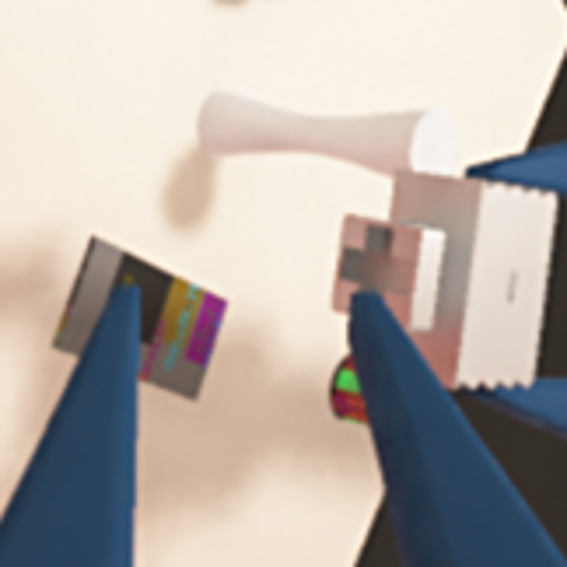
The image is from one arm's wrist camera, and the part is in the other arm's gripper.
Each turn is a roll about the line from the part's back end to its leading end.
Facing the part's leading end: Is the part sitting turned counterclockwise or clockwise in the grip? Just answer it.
Clockwise
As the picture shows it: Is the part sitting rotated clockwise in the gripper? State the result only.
Yes
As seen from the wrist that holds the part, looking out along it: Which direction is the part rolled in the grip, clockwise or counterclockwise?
Counterclockwise
